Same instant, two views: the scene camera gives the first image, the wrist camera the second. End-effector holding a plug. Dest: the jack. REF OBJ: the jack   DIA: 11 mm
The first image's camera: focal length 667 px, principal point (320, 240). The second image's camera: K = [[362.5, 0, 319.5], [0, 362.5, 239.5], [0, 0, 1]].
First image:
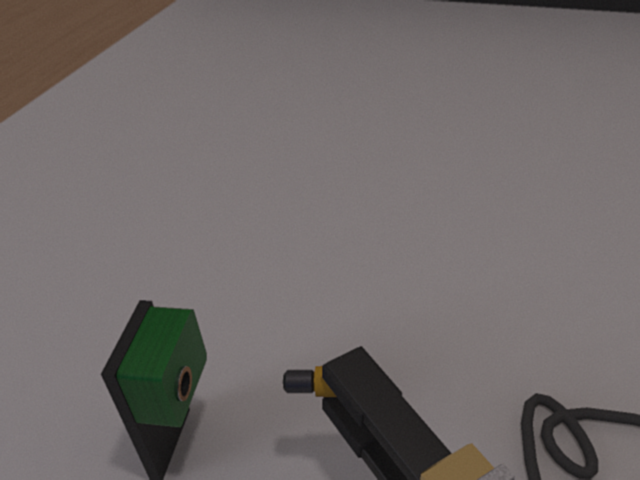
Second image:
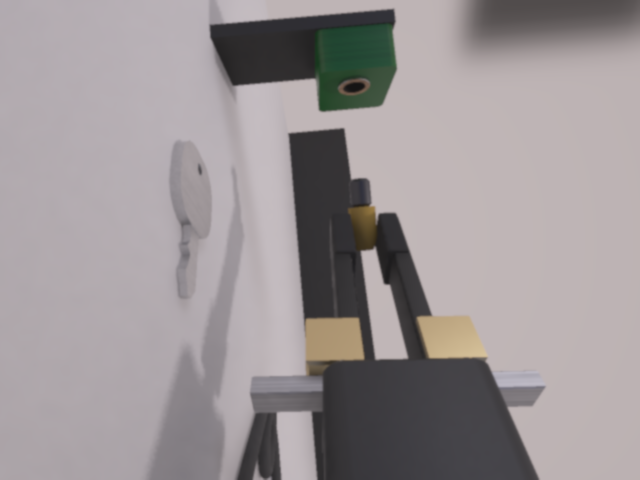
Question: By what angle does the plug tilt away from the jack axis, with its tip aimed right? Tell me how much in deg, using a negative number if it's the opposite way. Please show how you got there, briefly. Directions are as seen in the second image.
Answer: Tip at (359, 178)
30 mm back along its center line: (364, 239)
If it were straight, that would be at (365, 239)
The difference has a component of 1.3 px left
At about 2.06 px/mm, that's 1.3 / 2.06 = 0.6 mm
Its rear end leans asin(0.6 / 30) = 1° that way, so its tip points right
Answer: 1
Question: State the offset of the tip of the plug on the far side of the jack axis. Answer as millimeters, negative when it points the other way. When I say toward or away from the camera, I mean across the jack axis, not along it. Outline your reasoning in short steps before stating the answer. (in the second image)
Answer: The second image: tip at (359, 178), jack at (354, 87)
The first image: tip at (283, 381), jack at (185, 383)
Let g be the gap along the axis, d the offset away from the second image's camera, and s the offset to the right in the second image
s ≈ -2.4 mm
In the second image it looks 41.4 mm out along the axis: 0.9 g + 0.44 d = 41.4
In the first image it looks -4.7 mm across the axis (down is positive): -0.89 d - 0.46 s = -4.7
Solving: g = 42.8 mm, d = 6.5 mm
Answer: 6.5
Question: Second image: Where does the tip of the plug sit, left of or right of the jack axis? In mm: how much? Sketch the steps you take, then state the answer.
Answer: Tip at (359, 178), jack at (354, 87)
Gap along the axis ≈ 43.0 mm
Pushed straight in, it lands at (350, 94)
Its miss has a component of 4.9 px left
Scale that way ≈ 2.06 px/mm
Offset = 4.9 / 2.06 = 2.4 mm
Answer: Left, 2.4 mm
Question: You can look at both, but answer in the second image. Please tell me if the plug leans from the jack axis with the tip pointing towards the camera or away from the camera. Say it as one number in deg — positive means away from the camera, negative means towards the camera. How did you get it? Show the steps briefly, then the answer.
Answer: If it were straight, the plug would be seen about 77° from end-on
It's seen about 84° from end-on
Its rear end leans 84 - 77 = 7° away from the camera, so its tip points towards the camera
Answer: -7
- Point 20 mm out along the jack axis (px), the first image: (228, 387)
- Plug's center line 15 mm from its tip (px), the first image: (318, 381)
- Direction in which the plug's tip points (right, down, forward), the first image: [-1.00, 0.03, 0.09]
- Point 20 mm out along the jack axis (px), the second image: (358, 127)
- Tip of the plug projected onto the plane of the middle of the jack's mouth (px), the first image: (190, 373)
